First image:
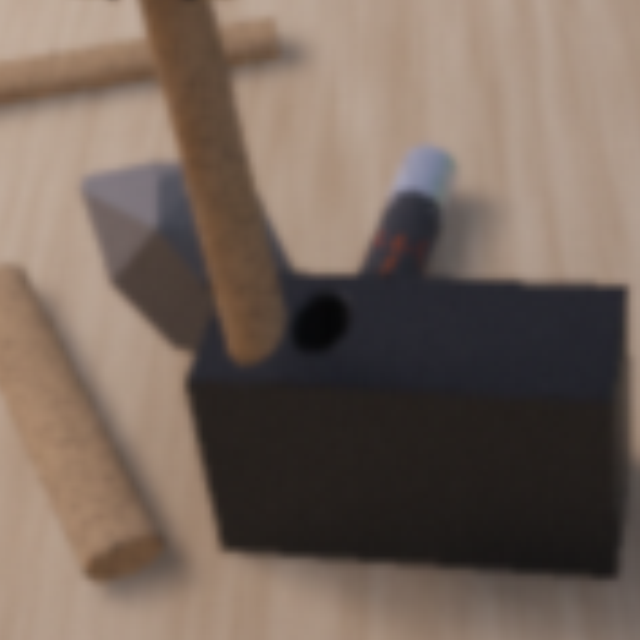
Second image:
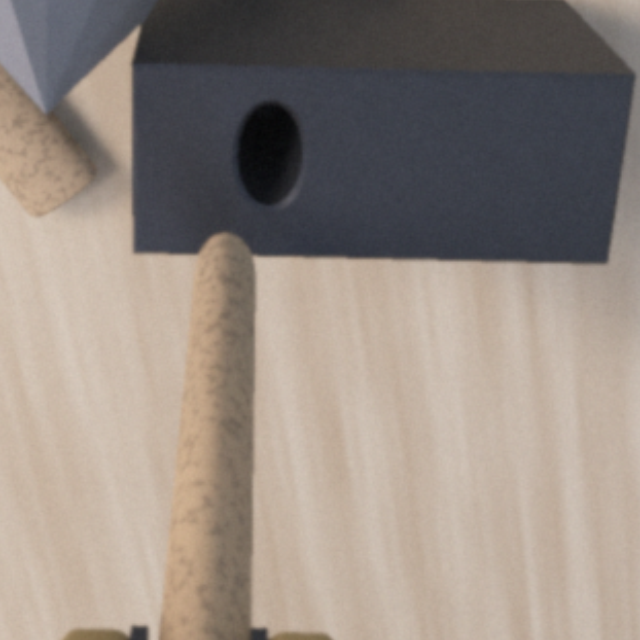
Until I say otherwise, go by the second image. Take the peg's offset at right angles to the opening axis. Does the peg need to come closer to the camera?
Yes.

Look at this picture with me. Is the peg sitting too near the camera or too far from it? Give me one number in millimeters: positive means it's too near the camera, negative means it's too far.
-15.8 mm

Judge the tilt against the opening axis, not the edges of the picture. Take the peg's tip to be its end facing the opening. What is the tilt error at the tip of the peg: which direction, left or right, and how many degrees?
Right, 2°

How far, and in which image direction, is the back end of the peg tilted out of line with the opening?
2° to the left

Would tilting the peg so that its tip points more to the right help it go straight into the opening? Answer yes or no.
no

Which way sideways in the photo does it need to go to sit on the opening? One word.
right

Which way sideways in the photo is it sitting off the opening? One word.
left

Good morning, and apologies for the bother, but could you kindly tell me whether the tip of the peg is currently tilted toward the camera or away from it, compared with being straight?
Toward

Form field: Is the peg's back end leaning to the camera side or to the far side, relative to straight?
The back end leans 4° to the far side.
